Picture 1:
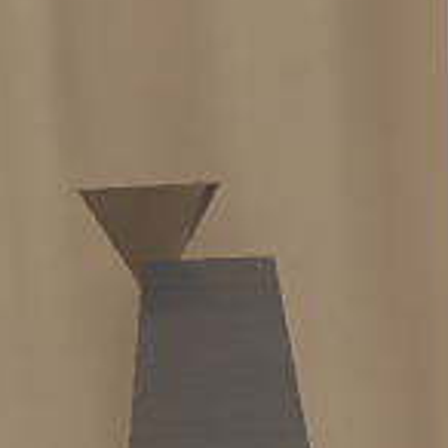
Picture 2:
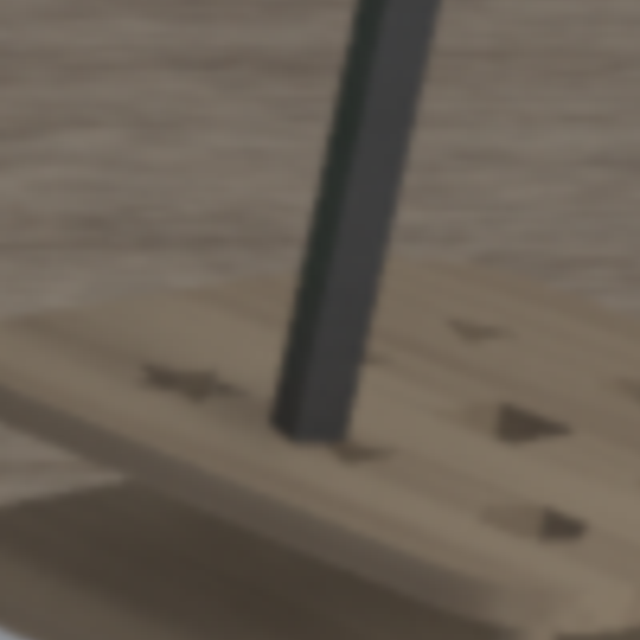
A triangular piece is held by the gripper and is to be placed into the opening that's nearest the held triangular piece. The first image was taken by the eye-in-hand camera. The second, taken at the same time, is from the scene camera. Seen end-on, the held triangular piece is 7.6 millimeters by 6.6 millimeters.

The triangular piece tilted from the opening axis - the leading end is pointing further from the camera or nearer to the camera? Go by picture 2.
nearer
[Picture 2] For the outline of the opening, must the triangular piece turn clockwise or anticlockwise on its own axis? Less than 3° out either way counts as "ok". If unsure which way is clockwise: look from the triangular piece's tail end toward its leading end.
ok
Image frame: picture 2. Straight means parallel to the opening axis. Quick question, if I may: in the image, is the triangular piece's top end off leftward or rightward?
It is off 2.6° rightward.
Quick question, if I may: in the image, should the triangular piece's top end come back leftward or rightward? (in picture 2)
It should come back 2.6° leftward.
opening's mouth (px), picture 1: (151, 229)
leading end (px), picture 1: (210, 295)
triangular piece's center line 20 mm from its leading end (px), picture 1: (215, 377)
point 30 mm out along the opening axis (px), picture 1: (213, 322)
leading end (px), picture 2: (302, 437)
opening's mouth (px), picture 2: (356, 450)
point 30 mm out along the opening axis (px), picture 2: (410, 126)
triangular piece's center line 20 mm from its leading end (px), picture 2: (348, 220)
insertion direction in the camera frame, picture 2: [-0.10, 0.87, 0.49]
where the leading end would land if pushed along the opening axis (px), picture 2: (301, 442)
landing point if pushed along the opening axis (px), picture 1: (209, 294)
